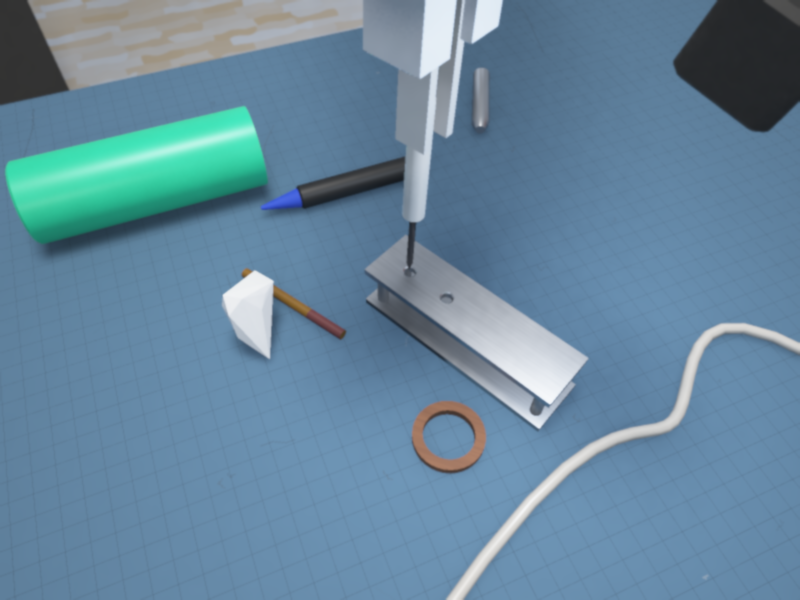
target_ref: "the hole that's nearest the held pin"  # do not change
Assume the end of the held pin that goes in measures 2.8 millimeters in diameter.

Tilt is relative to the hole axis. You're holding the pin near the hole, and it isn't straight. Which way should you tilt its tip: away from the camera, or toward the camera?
away
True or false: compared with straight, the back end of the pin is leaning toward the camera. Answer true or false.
false
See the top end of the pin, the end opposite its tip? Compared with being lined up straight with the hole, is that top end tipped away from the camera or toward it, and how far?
Away from the camera, 2 degrees.
